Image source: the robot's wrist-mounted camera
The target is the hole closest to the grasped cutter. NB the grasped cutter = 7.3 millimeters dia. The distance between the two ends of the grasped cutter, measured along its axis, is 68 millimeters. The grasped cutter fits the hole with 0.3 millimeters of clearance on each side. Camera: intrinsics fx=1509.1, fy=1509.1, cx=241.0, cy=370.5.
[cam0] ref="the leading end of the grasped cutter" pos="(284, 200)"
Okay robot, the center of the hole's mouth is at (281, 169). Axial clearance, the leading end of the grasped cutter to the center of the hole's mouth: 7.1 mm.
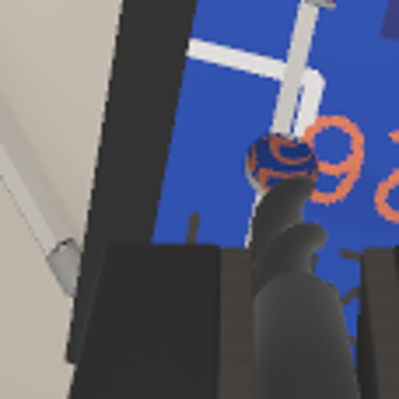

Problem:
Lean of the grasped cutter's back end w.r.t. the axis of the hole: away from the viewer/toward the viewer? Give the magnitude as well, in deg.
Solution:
14° toward
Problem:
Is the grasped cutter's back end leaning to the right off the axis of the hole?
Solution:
yes
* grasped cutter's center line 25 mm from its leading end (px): (291, 269)
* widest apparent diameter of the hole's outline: 75 px
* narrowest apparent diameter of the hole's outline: 68 px
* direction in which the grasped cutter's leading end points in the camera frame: [0.00, -0.35, 0.94]
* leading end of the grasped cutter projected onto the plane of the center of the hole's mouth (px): (293, 172)
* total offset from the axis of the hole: 1.3 mm
